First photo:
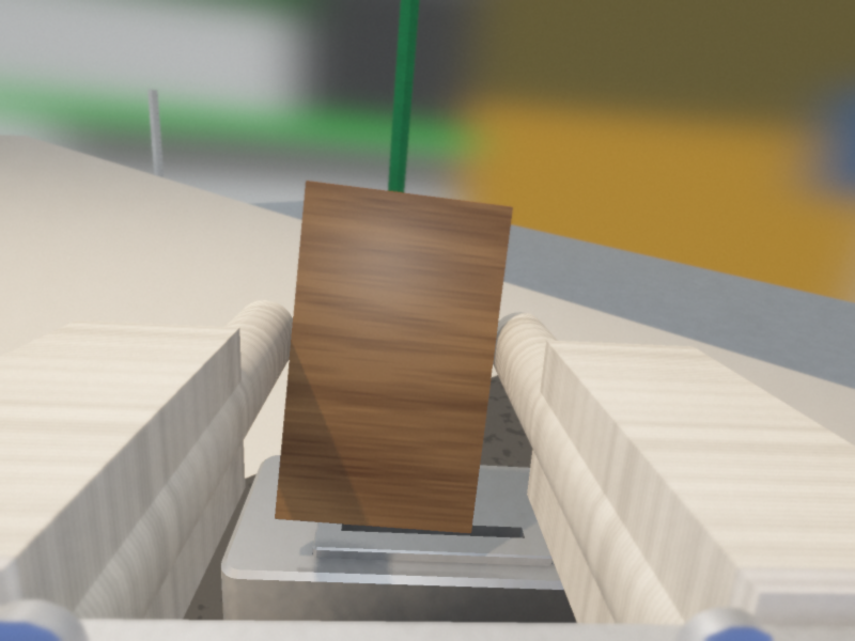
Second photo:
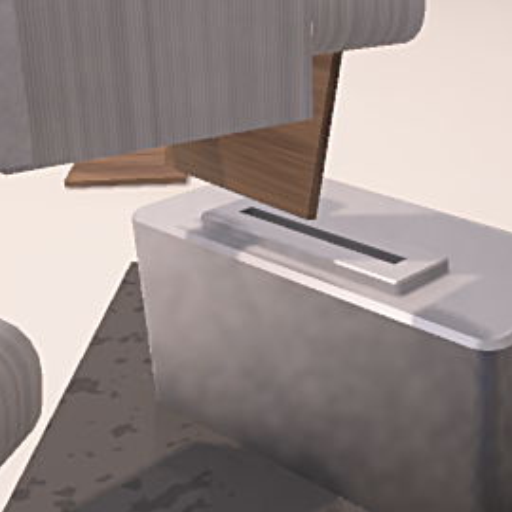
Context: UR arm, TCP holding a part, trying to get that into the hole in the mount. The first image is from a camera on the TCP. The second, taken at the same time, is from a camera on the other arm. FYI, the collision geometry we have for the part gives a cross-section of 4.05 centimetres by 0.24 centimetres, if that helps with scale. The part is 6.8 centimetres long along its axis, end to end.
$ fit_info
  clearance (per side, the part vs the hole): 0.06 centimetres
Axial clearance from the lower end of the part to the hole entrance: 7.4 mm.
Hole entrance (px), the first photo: (433, 529)
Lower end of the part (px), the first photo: (374, 524)
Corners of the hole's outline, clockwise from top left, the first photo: (342, 519), (521, 527), (525, 538), (340, 530)
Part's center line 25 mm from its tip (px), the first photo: (387, 406)
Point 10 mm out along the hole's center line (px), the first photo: (438, 492)
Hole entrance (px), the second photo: (318, 233)
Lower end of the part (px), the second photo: (235, 191)
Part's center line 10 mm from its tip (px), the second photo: (243, 138)
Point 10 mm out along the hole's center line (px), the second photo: (315, 183)
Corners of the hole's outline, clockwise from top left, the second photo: (238, 211), (251, 206), (407, 258), (394, 264)
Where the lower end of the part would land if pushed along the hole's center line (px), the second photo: (239, 228)
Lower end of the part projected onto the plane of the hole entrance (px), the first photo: (372, 552)
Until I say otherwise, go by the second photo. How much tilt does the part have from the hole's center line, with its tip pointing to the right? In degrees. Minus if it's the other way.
-12
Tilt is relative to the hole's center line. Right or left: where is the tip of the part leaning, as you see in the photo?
left
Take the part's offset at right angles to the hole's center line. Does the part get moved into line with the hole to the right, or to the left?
right
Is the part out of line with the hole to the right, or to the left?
left
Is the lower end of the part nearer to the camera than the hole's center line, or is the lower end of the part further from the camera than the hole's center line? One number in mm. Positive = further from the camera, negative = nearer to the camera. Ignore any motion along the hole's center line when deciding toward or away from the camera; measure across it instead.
5.0
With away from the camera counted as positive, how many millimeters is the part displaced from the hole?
5.0 mm
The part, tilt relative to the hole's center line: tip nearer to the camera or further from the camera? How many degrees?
8° nearer
